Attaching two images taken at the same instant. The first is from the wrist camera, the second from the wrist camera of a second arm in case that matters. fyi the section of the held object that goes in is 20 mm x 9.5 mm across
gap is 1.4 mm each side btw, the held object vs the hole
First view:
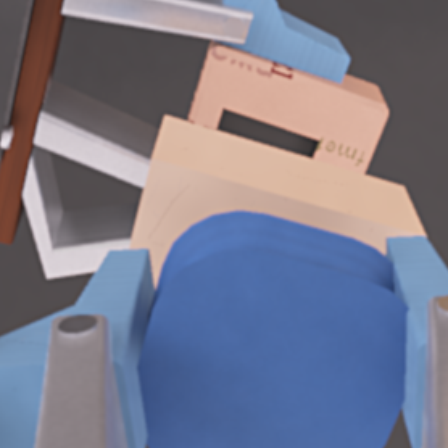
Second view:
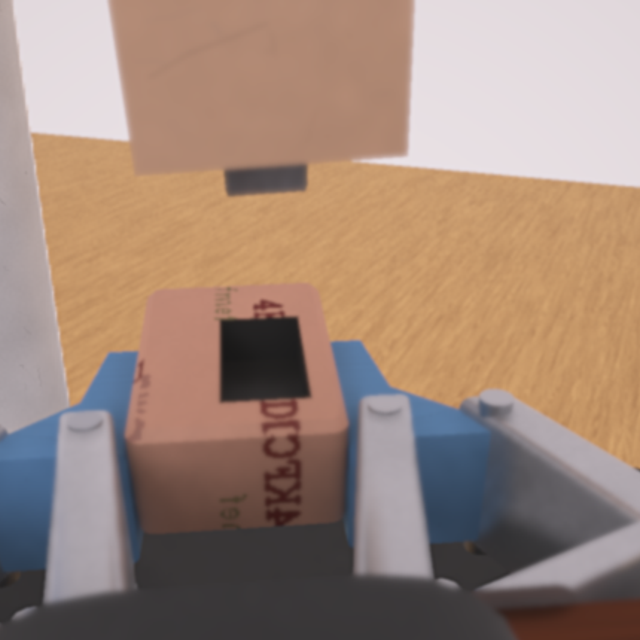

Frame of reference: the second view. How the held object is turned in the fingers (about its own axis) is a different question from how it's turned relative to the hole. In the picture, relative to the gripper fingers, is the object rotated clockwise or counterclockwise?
It's rotated clockwise.

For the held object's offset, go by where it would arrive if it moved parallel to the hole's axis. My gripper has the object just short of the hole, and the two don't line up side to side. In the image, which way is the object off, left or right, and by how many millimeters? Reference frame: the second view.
Right, 1 mm

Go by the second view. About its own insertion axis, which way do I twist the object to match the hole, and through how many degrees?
Clockwise, through 2 degrees.

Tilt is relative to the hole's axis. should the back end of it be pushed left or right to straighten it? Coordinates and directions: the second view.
right

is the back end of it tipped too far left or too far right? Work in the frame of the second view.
left

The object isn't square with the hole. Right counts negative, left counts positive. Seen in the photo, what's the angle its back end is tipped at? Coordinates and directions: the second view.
2°

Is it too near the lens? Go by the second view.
No

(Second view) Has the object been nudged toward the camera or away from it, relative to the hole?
Away from it

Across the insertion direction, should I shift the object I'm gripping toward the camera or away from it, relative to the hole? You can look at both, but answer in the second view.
I should shift it toward the camera.
